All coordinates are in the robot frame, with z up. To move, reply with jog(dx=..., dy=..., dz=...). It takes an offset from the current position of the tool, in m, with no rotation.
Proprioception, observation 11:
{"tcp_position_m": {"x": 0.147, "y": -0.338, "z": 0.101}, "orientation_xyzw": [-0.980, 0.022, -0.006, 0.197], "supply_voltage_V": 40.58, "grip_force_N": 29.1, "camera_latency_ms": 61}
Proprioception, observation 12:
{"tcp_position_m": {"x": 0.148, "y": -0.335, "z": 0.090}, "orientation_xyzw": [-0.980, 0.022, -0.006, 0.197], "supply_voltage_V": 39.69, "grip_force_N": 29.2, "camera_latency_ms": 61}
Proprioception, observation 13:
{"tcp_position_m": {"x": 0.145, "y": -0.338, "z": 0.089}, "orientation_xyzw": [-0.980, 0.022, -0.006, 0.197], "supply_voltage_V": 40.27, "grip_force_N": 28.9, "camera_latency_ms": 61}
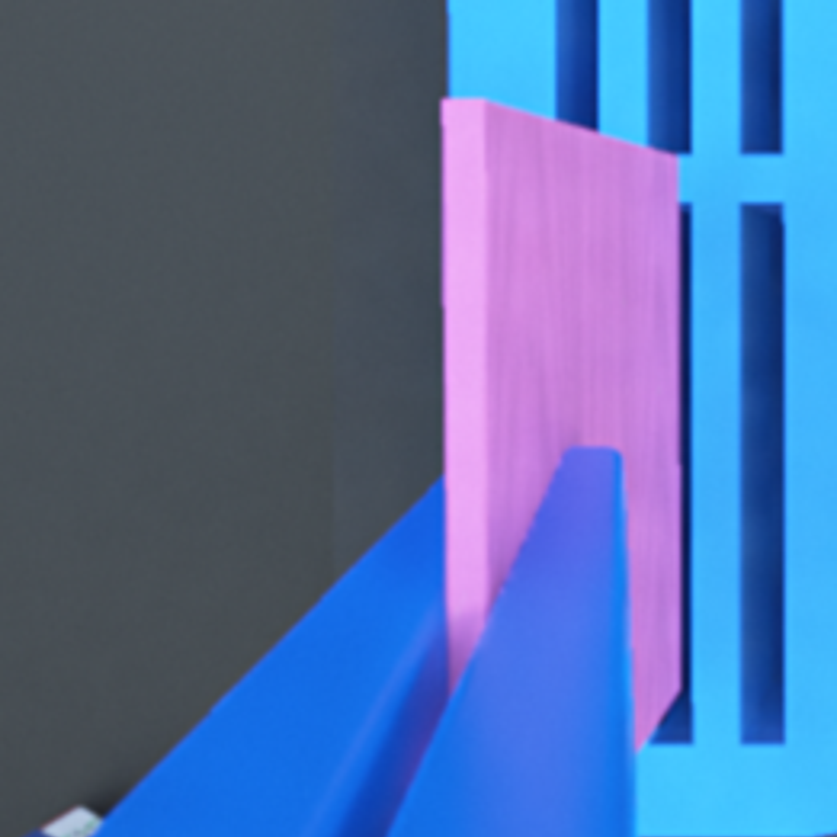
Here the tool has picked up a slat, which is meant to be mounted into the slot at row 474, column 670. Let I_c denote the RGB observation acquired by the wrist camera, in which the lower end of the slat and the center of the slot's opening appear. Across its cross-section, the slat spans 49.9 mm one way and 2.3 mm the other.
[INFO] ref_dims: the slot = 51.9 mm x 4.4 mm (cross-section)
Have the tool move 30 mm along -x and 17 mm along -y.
jog(dx=-0.030, dy=-0.017, dz=0.000)

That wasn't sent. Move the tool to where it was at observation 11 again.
jog(dx=0.002, dy=0.000, dz=0.012)
